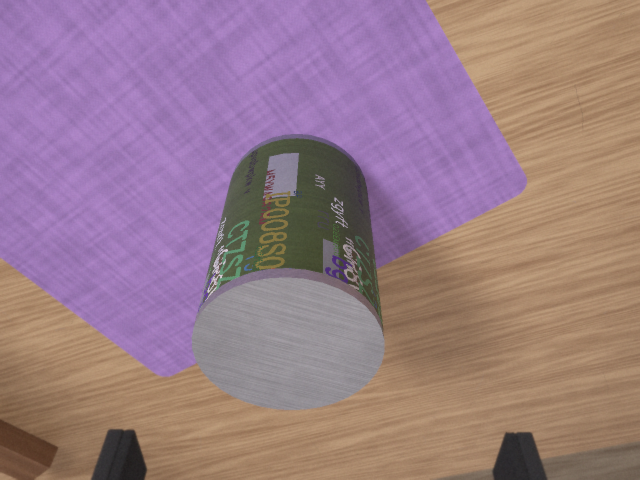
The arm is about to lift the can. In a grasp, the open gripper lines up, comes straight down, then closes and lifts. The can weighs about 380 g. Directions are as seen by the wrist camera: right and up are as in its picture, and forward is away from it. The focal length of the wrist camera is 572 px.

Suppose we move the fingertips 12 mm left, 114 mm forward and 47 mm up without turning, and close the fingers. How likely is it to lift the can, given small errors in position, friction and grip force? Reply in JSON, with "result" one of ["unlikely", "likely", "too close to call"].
{"result": "too close to call"}

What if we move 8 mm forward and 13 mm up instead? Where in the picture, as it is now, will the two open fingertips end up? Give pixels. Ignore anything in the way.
(153, 378) and (486, 381)
